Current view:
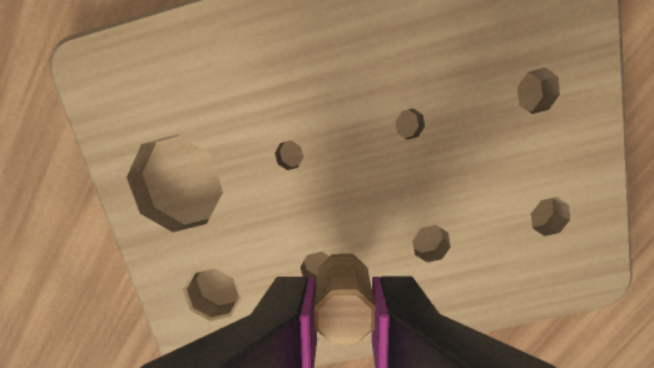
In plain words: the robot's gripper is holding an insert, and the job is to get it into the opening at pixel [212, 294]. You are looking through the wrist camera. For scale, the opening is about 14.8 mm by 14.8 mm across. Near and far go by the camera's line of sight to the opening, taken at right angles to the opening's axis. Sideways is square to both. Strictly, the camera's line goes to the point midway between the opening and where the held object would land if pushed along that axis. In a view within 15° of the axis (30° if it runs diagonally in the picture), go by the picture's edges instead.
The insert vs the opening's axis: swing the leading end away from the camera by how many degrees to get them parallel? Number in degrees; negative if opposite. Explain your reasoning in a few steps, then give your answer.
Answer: Leading end at [342, 276]
20 mm back along its center line: [344, 305]
If it were straight, that would be at [342, 301]
The difference has a component of 3.6 px away from the camera
At about 4.04 px/mm, that's 3.6 / 4.04 = 0.9 mm
Its rear end leans asin(0.9 / 20) = 3° that way, so its leading end points towards the camera
Final answer: 3

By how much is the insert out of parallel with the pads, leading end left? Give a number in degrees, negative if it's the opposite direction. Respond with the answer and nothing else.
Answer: 1

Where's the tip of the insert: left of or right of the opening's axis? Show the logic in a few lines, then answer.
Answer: Leading end at [342, 276], opening at [212, 294]
Gap along the axis ≈ 10.0 mm
Pushed straight in, it lands at [342, 266]
Its miss has a component of 109.4 px right
Scale that way ≈ 3.39 px/mm
Offset = 109.4 / 3.39 = 32.3 mm
Final answer: right

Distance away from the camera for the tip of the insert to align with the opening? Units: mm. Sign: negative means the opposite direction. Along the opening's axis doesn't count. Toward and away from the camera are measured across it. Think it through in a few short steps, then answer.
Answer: Leading end at [342, 276], opening at [212, 294]
Gap along the axis ≈ 10.0 mm
Pushed straight in, it lands at [342, 266]
Its miss has a component of 76.6 px towards the camera
Scale that way ≈ 3.19 px/mm
Offset = 76.6 / 3.19 = 24.0 mm
Final answer: 24.0

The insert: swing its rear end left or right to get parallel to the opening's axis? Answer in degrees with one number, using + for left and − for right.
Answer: 2

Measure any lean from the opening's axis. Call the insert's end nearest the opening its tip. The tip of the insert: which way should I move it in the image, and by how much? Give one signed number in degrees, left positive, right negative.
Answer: -2°

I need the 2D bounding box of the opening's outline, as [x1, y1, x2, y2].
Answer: [186, 269, 237, 317]

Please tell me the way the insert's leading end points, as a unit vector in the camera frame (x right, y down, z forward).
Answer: [0.02, -0.39, 0.92]
